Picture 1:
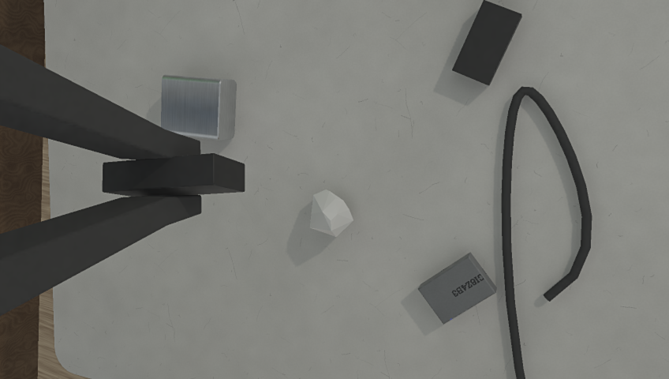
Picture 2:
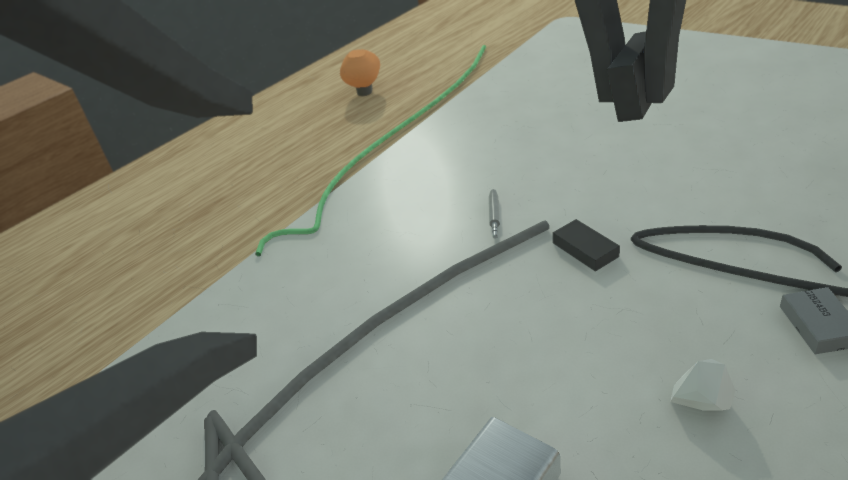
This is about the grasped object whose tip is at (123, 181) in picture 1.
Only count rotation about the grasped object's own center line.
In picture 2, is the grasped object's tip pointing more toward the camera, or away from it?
Toward
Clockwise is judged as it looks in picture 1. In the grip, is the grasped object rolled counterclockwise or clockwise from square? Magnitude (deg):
Clockwise, 8 degrees
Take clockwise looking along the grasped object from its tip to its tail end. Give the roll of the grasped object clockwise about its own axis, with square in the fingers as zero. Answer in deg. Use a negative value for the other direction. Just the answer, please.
-8
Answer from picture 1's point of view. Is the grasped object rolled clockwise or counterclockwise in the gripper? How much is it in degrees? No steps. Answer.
Clockwise, 8 degrees
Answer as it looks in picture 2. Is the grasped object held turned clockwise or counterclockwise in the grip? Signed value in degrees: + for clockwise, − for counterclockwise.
-8
